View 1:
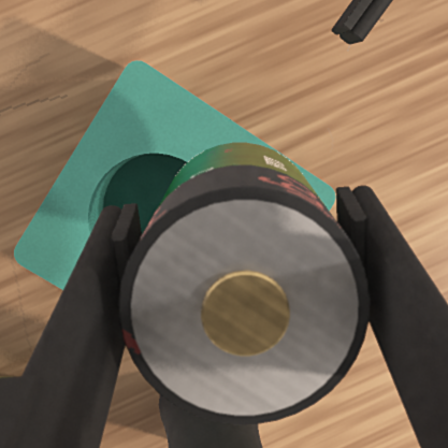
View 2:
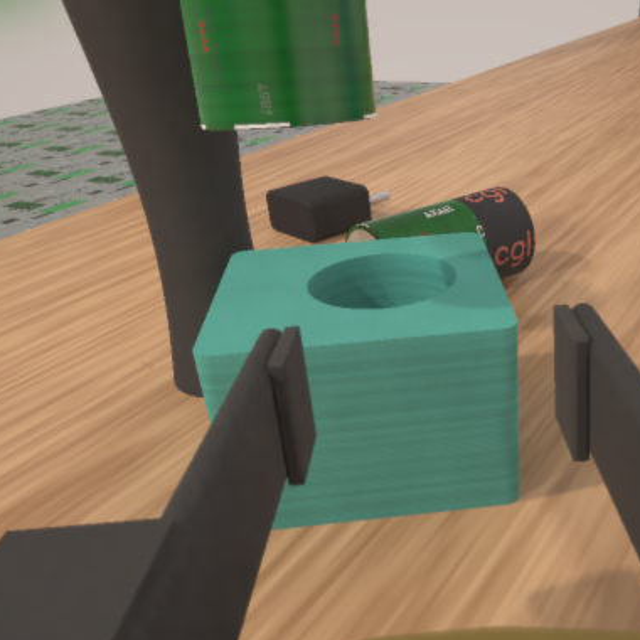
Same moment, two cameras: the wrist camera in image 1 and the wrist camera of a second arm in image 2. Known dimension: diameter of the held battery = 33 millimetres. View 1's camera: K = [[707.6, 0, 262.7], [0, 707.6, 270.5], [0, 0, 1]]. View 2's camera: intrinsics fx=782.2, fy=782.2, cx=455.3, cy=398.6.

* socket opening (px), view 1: (155, 219)
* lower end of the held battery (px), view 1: (240, 220)
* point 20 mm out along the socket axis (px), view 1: (152, 228)
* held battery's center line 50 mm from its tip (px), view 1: (244, 287)
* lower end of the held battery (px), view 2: (290, 123)
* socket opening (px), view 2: (382, 279)
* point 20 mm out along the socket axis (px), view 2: (373, 193)
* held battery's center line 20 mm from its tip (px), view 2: (275, 7)
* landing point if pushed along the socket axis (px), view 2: (318, 307)
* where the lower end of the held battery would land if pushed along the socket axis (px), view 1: (227, 206)
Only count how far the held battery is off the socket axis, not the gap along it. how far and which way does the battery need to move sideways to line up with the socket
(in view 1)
19 mm left
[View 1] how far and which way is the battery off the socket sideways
19 mm right
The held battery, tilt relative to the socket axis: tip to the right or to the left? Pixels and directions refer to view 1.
right
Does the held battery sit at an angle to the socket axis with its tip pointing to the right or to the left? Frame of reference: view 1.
right
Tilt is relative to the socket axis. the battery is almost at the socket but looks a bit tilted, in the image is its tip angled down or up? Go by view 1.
its tip is angled up.
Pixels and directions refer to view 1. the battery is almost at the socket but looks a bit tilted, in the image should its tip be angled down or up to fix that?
its tip should be angled down.
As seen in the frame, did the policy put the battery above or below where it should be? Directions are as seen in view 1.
Above
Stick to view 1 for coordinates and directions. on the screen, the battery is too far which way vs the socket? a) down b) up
b
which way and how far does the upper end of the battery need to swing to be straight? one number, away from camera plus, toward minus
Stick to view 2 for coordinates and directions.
-7°
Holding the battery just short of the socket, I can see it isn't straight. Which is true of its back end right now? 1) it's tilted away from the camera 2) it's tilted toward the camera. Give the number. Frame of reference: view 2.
1
